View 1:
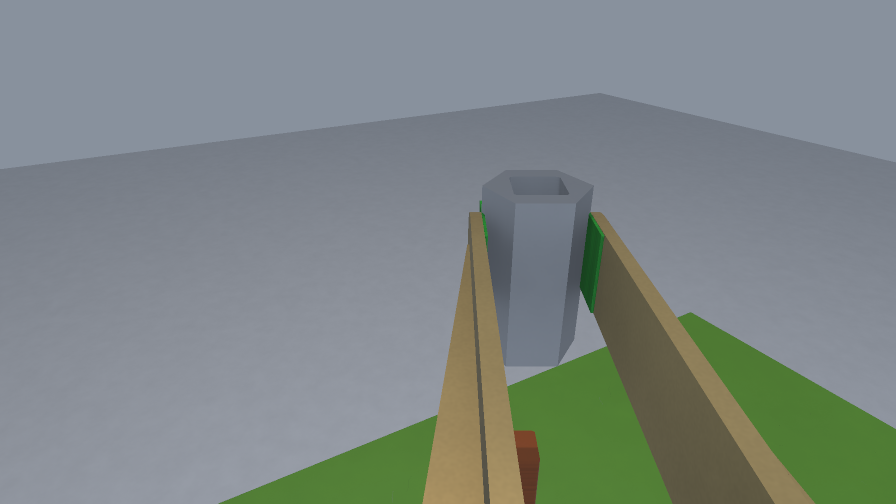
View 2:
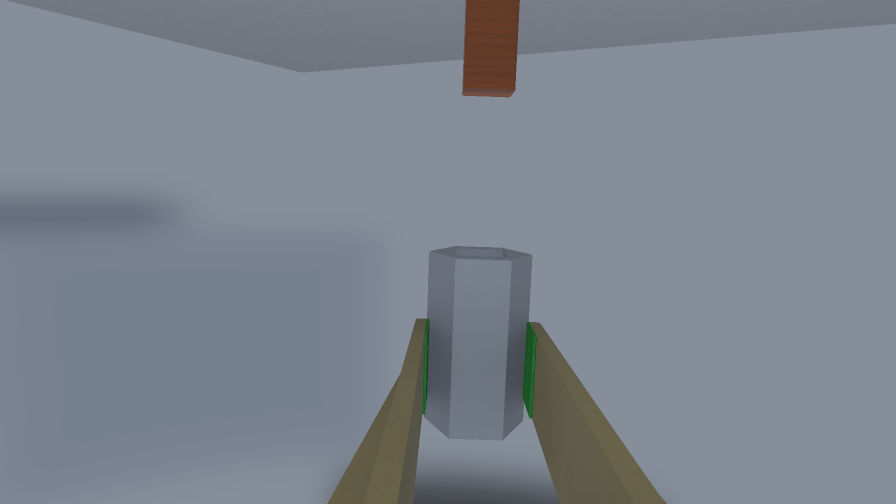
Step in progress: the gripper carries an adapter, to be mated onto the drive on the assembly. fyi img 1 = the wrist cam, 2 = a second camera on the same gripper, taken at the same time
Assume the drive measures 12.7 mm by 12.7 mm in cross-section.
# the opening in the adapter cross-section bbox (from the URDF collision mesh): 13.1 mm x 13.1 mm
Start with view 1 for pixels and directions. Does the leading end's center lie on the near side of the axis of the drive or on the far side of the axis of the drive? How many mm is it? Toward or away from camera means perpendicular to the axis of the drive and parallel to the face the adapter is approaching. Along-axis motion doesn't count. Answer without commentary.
0.0 mm
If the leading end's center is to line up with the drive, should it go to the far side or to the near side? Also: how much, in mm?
0.0 mm
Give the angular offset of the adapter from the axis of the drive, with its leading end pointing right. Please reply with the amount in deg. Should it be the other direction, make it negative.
0.0
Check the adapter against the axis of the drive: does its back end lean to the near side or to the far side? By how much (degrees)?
0.0°
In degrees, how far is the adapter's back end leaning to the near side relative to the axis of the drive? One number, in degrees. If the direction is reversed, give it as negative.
0.0
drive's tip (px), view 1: (517, 445)
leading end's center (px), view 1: (525, 340)
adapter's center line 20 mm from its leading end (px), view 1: (530, 279)
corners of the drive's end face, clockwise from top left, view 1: (495, 430), (534, 430), (540, 461), (499, 461)
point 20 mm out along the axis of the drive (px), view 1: (521, 397)
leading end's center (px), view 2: (480, 252)
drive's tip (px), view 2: (487, 93)
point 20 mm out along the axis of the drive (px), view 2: (484, 172)
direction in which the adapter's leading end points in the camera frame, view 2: [0.03, -0.99, -0.14]
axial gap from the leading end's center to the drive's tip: 40.8 mm
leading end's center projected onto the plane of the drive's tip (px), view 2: (487, 93)
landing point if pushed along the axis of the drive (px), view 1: (517, 445)
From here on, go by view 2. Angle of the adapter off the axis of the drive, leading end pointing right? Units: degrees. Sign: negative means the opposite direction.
0.0
